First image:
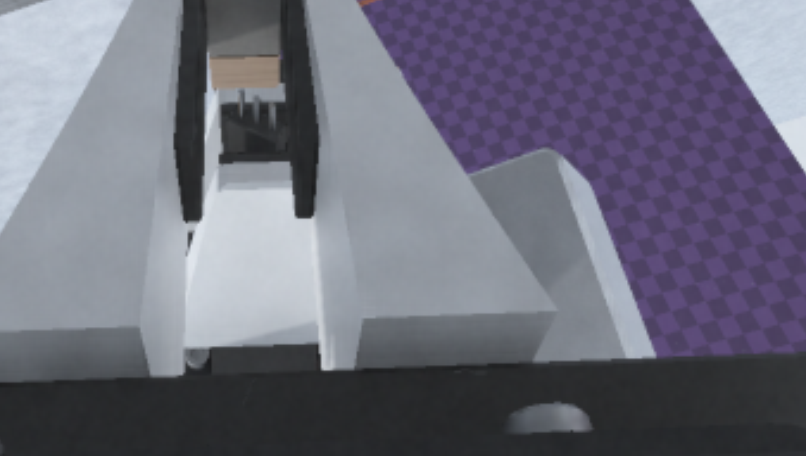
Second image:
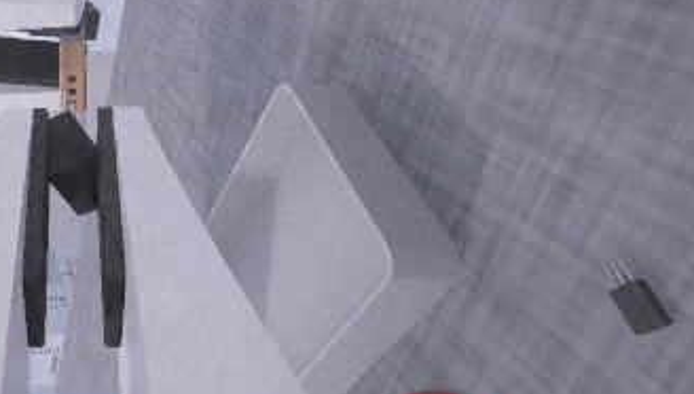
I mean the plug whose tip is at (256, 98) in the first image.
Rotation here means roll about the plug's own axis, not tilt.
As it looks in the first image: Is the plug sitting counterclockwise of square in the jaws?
no
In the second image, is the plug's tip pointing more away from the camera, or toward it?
away
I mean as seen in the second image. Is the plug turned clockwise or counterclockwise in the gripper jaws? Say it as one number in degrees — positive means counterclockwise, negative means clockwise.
30
